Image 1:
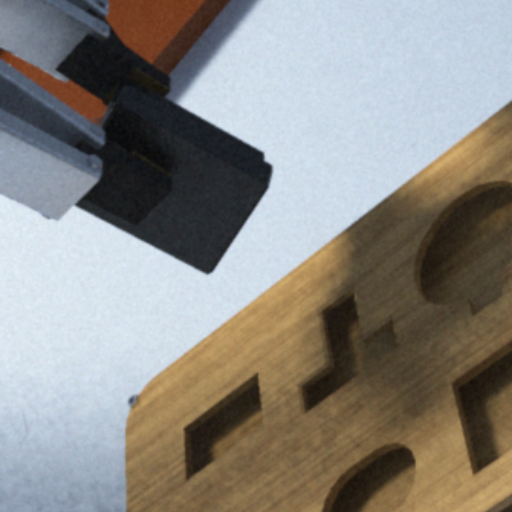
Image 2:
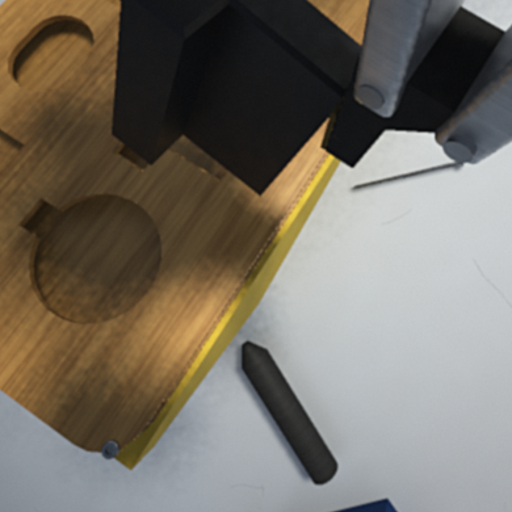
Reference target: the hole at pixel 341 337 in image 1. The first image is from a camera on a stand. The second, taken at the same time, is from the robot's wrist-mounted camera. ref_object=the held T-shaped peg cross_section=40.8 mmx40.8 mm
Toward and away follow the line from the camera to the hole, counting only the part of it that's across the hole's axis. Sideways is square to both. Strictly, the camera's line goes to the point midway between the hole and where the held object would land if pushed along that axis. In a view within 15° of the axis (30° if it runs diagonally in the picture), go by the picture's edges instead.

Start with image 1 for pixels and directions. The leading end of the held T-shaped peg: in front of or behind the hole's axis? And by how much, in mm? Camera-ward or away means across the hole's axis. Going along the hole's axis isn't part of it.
21.5 mm behind
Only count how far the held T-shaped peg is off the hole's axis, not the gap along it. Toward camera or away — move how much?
21.5 mm toward the camera.
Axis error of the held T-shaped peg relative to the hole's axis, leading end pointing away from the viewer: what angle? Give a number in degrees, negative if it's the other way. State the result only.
-20
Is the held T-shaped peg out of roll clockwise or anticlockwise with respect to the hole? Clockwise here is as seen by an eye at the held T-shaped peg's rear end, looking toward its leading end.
clockwise
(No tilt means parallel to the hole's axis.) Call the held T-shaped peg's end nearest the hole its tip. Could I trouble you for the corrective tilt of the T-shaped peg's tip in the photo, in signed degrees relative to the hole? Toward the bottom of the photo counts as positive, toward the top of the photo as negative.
+9°
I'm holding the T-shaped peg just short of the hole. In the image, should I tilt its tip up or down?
Down
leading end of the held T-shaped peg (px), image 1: [248, 200]
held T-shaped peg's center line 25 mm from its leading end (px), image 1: [181, 163]
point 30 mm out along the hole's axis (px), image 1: [280, 292]
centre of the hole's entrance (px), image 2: [187, 137]
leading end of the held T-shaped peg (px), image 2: [218, 136]
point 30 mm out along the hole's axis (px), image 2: [170, 103]
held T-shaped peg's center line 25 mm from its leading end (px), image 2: [241, 89]
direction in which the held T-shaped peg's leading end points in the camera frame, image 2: [-0.39, 0.38, 0.84]
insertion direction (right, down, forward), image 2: [-0.04, 0.28, 0.96]
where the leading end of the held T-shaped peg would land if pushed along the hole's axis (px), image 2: [234, 184]
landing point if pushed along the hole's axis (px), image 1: [345, 275]
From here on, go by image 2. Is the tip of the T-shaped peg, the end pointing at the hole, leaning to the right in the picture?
No
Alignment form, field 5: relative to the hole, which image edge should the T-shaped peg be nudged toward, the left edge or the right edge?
Left edge
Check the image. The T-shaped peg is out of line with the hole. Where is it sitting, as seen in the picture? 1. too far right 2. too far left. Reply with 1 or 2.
1
